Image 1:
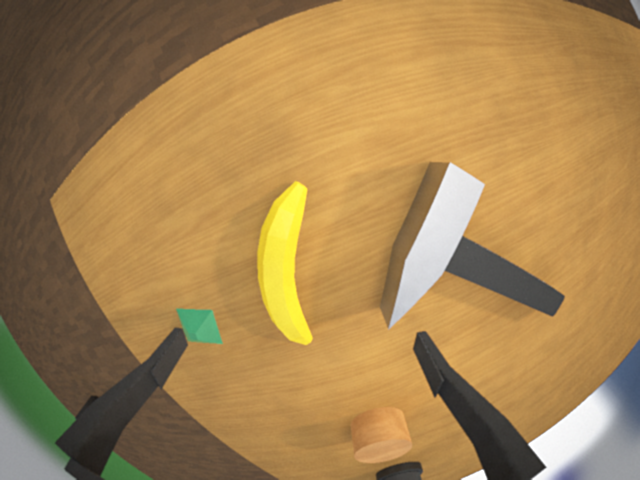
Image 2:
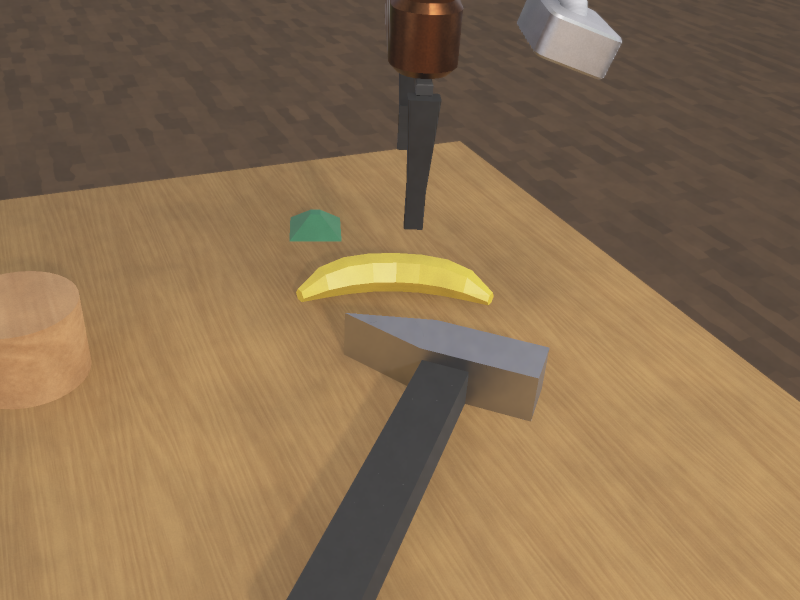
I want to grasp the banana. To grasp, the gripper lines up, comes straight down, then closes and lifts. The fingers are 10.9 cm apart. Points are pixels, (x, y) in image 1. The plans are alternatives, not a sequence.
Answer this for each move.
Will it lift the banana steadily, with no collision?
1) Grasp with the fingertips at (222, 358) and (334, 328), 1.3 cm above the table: No
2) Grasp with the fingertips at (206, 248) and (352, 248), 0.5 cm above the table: Yes
